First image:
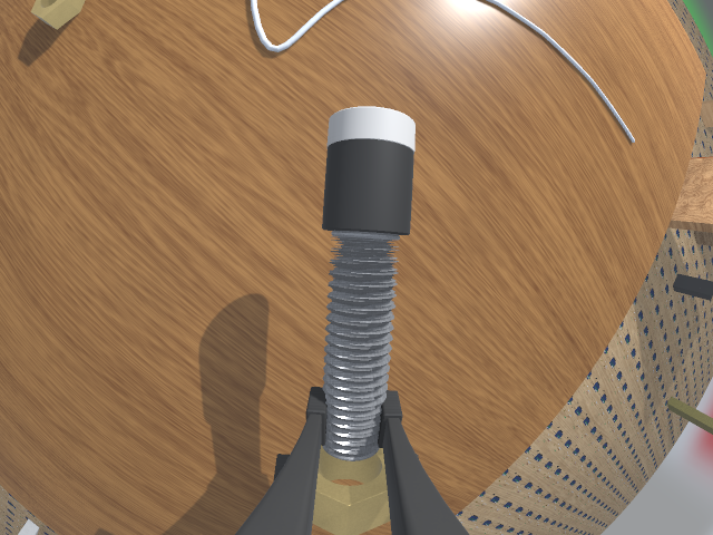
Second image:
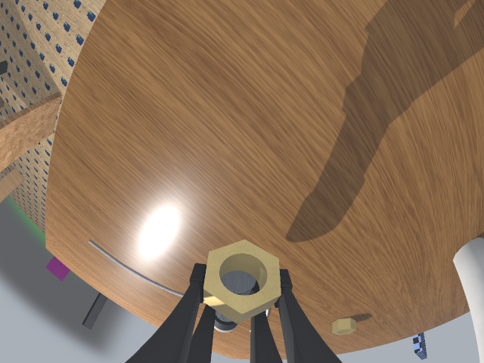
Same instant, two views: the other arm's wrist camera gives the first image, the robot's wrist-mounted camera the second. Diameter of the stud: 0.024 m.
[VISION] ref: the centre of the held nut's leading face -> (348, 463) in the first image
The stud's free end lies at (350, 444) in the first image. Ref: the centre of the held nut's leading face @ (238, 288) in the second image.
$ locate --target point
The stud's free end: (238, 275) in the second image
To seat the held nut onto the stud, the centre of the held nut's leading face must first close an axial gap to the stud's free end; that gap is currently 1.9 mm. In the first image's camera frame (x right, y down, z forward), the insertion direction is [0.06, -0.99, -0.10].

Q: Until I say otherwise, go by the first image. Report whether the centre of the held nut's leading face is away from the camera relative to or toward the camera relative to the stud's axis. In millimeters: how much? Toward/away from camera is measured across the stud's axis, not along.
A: toward, 10.0 mm
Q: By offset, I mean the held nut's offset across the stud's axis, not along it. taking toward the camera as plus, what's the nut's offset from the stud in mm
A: +10.0 mm
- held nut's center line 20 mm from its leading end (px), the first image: (346, 497)
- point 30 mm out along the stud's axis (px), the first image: (346, 495)
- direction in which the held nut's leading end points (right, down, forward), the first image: [0.06, -0.99, -0.12]
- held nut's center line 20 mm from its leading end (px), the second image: (243, 273)
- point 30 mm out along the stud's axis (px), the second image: (245, 250)
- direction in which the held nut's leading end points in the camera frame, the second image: [-0.12, 0.77, 0.63]
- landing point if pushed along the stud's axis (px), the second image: (238, 289)
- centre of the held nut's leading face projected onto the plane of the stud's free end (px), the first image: (349, 459)
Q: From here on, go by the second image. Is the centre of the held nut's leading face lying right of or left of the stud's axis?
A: right
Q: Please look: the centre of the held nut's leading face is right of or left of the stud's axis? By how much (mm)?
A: right, 2.7 mm
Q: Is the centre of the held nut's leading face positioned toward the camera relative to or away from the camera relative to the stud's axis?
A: toward
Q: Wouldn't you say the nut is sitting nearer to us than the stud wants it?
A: Yes
